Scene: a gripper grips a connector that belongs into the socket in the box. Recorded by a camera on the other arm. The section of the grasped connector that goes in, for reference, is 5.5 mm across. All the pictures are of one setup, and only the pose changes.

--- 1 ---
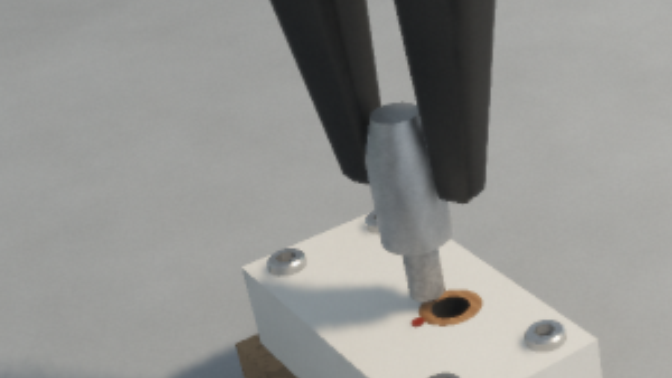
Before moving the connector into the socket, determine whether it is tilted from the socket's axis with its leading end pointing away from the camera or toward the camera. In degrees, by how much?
0°
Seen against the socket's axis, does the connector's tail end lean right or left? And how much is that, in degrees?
0°
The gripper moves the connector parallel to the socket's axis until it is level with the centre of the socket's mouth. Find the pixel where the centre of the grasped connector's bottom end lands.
(429, 302)

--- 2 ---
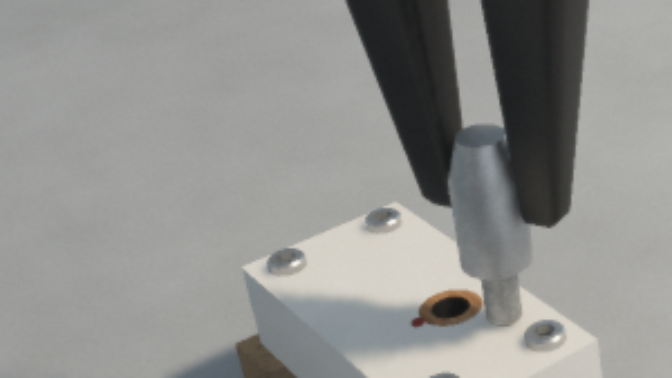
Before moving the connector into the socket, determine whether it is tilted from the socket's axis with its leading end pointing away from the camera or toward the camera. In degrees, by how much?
Away, 1°
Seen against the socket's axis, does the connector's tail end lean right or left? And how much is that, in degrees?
Right, 1°
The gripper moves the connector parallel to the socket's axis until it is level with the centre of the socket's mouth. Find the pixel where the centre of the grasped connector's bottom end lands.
(505, 320)

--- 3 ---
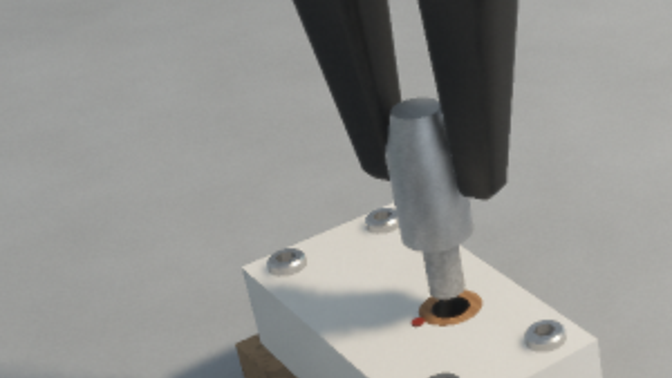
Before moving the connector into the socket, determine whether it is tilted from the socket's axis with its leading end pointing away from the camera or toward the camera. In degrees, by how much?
0°
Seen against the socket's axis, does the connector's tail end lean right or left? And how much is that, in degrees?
0°
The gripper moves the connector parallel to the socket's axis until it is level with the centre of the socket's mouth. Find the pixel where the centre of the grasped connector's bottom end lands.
(450, 307)

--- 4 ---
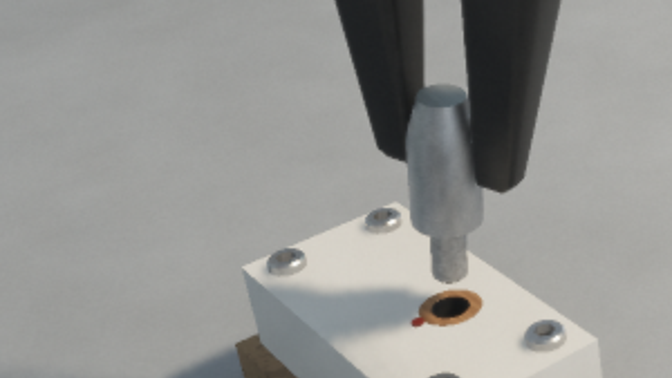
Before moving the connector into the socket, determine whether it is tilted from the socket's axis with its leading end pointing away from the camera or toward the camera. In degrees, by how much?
Away, 5°
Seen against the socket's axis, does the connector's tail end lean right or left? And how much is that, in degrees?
Right, 5°
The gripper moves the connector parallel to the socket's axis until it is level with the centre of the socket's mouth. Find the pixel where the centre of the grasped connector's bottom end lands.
(454, 302)

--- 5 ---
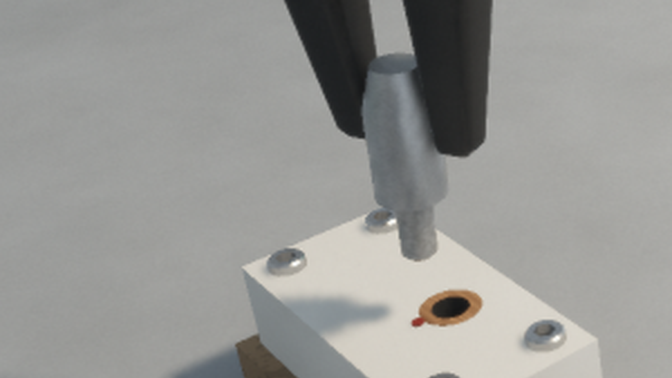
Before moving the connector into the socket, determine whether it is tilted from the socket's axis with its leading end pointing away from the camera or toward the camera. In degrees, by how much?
Away, 2°
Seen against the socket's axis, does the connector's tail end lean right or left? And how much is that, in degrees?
Right, 2°
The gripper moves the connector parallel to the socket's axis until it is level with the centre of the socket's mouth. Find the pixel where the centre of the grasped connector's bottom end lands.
(430, 311)

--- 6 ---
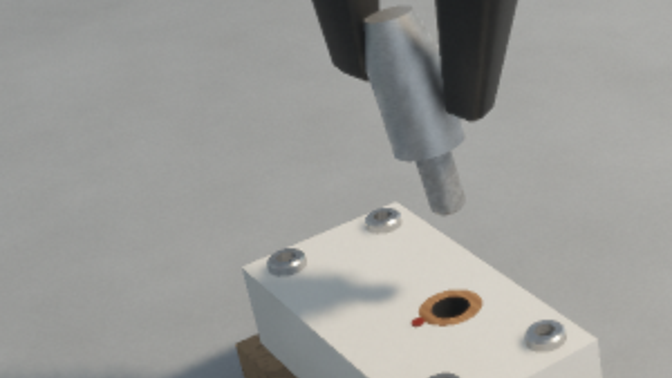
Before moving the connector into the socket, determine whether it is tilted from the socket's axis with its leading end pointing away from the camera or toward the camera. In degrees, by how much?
Toward, 6°
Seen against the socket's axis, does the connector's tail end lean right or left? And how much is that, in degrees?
Left, 7°
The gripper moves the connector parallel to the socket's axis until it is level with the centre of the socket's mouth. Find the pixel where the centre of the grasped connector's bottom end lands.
(463, 291)

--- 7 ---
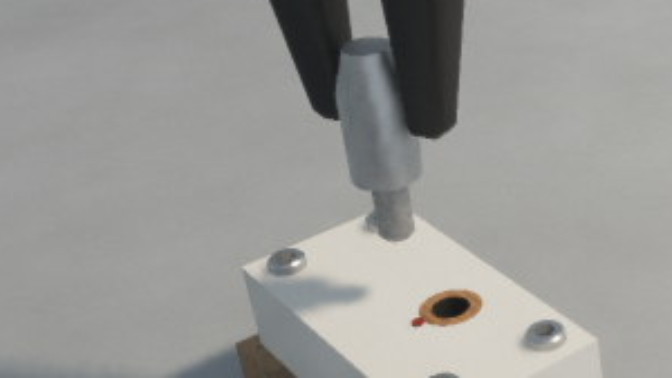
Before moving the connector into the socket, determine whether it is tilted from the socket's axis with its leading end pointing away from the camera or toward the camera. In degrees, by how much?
0°
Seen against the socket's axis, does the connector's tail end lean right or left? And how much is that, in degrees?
Right, 1°
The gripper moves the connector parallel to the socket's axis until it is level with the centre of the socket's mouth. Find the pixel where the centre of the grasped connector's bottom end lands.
(408, 293)

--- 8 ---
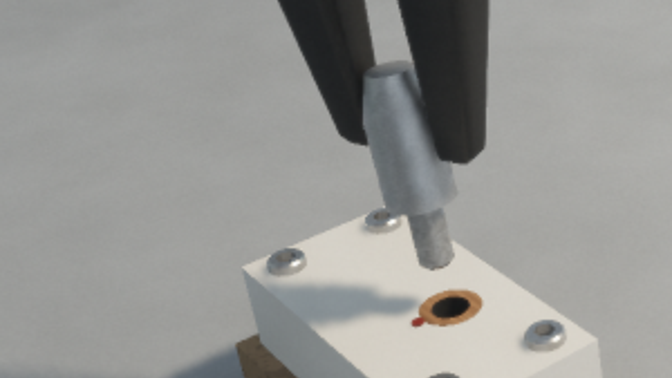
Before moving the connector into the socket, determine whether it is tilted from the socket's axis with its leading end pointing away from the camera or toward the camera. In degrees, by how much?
Toward, 7°
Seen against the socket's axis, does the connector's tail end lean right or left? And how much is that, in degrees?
Left, 4°
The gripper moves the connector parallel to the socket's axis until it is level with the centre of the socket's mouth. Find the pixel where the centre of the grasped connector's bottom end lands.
(445, 305)
